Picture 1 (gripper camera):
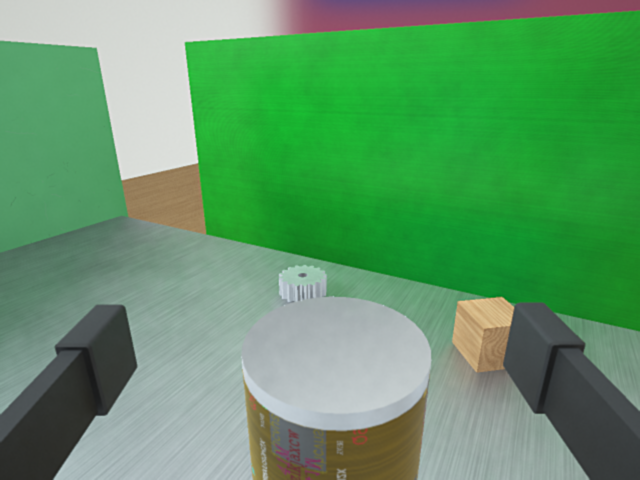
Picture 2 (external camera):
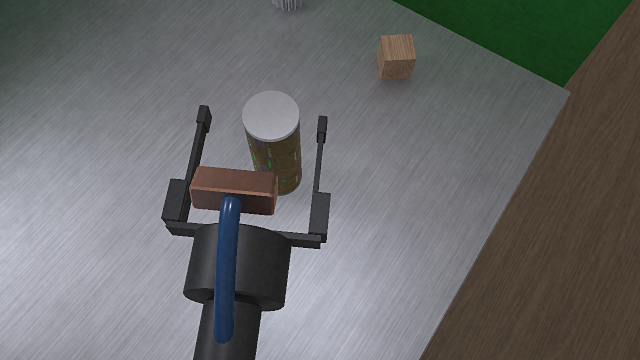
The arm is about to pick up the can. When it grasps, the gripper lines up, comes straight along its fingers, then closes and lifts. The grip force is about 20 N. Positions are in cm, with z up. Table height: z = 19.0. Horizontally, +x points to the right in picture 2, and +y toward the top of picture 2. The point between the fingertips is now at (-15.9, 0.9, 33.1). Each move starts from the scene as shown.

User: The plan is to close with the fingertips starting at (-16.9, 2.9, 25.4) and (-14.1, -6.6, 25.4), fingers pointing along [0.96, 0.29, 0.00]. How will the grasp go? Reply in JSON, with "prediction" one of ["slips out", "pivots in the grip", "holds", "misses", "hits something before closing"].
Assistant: {"prediction": "hits something before closing"}

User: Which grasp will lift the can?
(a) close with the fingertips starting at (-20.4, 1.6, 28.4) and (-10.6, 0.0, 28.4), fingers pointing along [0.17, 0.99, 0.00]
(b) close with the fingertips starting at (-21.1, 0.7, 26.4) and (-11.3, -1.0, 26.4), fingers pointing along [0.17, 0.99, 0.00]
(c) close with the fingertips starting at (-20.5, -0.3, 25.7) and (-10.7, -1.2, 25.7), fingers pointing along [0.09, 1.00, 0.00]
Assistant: (a)

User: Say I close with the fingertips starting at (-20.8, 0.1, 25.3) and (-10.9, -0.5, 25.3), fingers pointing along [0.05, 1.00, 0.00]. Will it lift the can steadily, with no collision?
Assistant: No.

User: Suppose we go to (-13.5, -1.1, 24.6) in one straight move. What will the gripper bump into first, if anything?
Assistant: Nothing

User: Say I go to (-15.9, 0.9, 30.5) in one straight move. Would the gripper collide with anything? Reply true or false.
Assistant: false

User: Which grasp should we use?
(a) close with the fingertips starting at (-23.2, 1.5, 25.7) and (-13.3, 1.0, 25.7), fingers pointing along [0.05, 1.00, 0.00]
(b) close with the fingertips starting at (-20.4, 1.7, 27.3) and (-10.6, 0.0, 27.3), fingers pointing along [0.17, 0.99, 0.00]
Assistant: (b)

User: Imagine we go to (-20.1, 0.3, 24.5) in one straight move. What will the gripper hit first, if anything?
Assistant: The can

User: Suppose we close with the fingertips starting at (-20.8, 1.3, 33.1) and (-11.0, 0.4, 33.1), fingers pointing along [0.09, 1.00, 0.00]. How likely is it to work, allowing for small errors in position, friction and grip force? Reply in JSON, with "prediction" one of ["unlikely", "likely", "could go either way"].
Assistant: {"prediction": "could go either way"}
